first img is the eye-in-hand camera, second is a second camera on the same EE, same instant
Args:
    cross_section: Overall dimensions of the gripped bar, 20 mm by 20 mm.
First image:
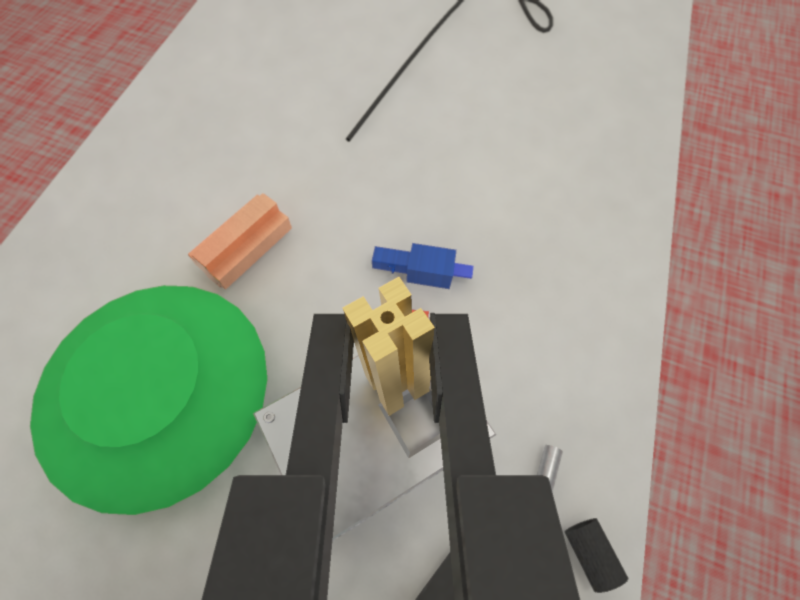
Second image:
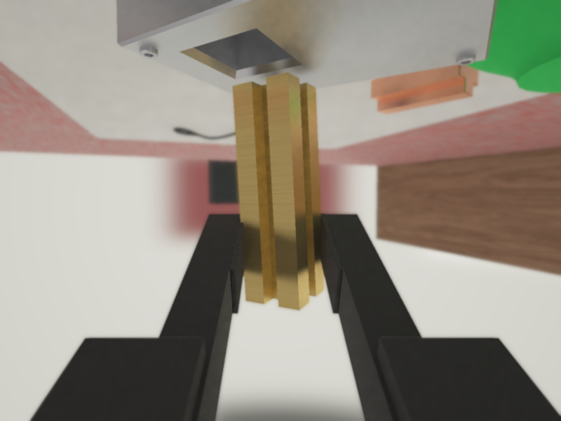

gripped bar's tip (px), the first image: (397, 383)
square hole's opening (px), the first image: (418, 415)
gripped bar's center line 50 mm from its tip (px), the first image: (391, 341)
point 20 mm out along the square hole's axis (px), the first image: (421, 405)
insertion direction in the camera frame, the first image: [0.00, 0.43, 0.90]
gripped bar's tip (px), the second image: (275, 86)
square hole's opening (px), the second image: (243, 58)
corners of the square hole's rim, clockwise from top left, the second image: (189, 52), (254, 33), (294, 63), (236, 76)
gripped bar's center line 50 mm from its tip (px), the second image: (283, 237)
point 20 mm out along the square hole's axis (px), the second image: (244, 128)
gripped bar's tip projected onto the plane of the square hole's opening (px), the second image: (275, 74)
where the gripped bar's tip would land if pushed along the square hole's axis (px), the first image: (397, 386)
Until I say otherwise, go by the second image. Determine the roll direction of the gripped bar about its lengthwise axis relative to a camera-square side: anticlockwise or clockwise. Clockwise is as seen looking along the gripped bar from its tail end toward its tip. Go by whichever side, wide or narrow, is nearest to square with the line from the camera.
anticlockwise
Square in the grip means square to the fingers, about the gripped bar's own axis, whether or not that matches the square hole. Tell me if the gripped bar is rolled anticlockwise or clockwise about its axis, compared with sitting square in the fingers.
anticlockwise
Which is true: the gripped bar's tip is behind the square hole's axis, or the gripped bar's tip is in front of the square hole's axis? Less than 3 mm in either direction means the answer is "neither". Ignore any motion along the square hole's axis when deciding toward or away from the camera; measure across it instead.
behind
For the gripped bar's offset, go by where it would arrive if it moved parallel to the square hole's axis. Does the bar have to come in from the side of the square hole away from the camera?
Yes
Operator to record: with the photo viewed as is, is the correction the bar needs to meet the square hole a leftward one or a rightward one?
Leftward
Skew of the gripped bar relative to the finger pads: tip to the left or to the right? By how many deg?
left, 3°
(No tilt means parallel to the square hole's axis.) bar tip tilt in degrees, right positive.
-3
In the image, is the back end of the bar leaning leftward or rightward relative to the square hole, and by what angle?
Rightward, 3°
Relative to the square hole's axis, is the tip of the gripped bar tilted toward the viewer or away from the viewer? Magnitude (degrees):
toward, 2°
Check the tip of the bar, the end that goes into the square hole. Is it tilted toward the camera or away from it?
Toward the camera
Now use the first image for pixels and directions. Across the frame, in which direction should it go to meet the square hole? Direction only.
right
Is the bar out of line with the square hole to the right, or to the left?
left
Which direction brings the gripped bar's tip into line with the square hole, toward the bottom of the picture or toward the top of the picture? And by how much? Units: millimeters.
down, 13 mm
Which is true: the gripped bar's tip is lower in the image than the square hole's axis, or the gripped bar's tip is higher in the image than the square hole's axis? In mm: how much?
higher, 13 mm
